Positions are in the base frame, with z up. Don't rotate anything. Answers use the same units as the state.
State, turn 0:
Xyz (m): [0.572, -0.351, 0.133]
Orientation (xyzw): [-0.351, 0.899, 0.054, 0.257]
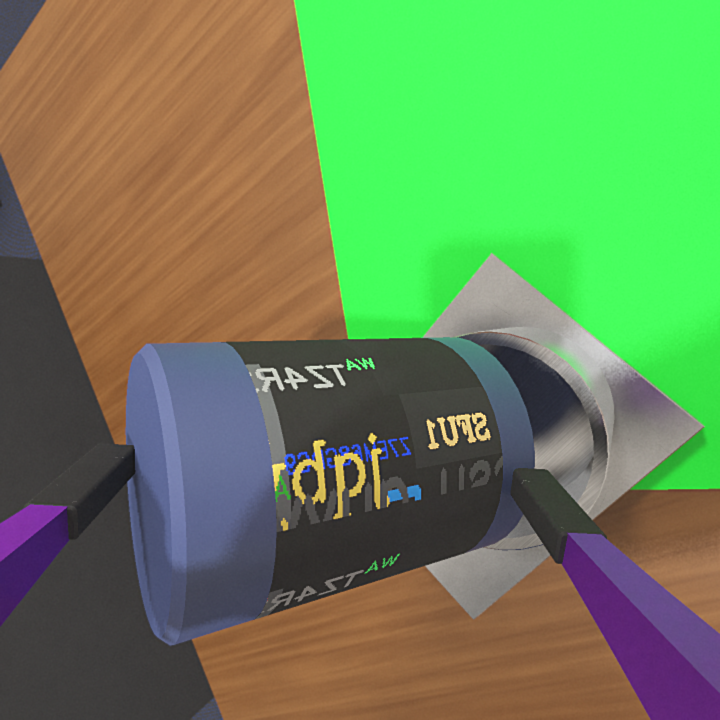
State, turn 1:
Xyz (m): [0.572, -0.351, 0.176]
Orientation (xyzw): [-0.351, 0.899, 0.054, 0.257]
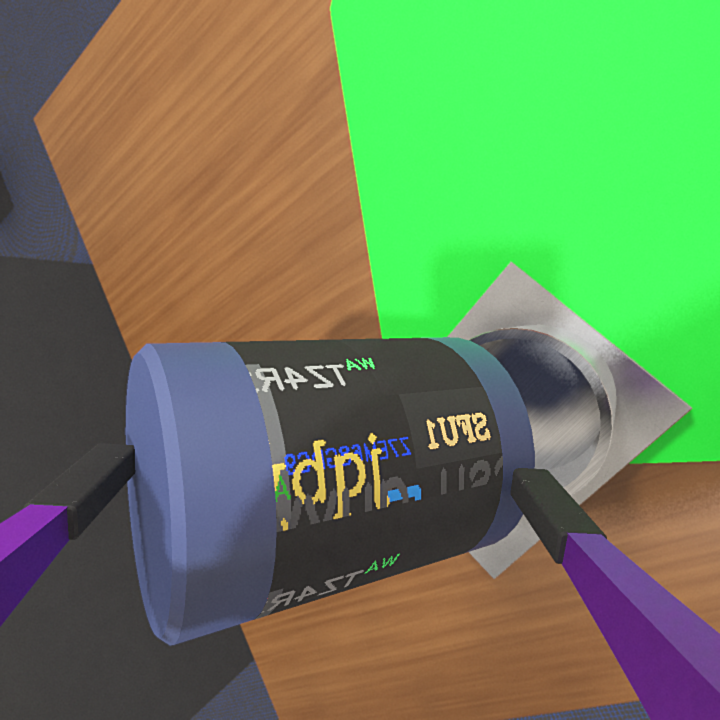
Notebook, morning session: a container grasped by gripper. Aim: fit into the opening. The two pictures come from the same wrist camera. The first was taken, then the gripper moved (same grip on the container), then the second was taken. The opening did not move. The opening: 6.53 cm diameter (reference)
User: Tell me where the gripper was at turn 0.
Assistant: [0.572, -0.351, 0.133]
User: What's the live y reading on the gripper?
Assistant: -0.351 m
